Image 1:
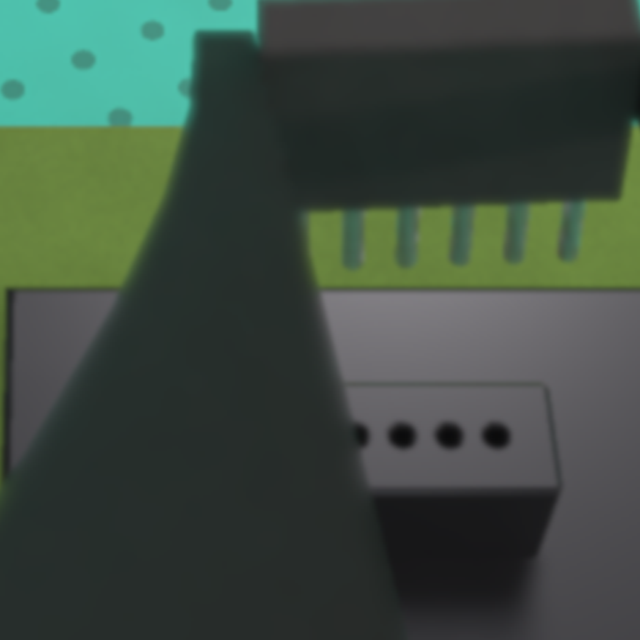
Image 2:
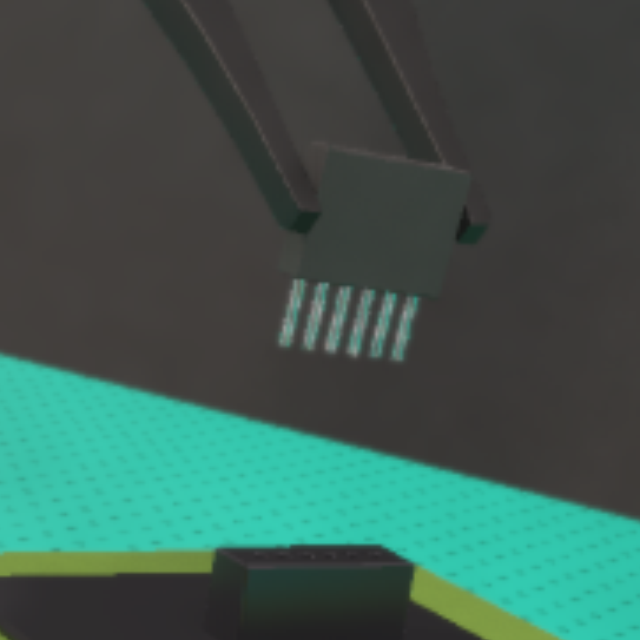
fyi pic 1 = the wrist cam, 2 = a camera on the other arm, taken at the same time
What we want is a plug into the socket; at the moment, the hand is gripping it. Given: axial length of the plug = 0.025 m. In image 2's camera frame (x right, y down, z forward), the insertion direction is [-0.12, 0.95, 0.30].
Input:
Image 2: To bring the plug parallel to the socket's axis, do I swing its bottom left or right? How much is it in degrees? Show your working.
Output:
Bottom at [341, 352]
20 mm back along its center line: [381, 197]
If it were straight, that would be at [367, 194]
The difference has a component of 14.5 px right
At about 8.08 px/mm, that's 14.5 / 8.08 = 1.8 mm
Its top leans asin(1.8 / 20) = 5° that way, so its bottom points left
Answer: 5° right
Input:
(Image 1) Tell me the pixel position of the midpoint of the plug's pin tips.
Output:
[432, 258]
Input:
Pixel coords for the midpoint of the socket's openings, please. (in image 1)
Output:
[378, 435]
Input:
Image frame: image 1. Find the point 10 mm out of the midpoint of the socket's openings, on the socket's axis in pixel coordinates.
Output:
[392, 371]
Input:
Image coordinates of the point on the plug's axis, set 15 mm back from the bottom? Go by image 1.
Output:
[442, 119]
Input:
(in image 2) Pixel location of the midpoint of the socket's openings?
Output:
[316, 554]
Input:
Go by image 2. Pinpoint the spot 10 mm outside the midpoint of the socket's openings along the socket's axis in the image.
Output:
[328, 480]
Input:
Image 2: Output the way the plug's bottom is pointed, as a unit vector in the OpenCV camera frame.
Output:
[-0.21, 0.93, 0.31]
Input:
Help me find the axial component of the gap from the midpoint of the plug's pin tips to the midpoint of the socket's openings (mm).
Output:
26.8
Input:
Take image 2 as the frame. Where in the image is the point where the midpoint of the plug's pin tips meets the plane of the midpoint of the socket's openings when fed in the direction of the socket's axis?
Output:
[308, 552]
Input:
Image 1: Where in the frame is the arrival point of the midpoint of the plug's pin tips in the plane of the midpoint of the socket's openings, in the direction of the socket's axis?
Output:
[392, 443]
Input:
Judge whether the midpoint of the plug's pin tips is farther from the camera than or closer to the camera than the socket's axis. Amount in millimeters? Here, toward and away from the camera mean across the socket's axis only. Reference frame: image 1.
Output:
0.4 mm closer
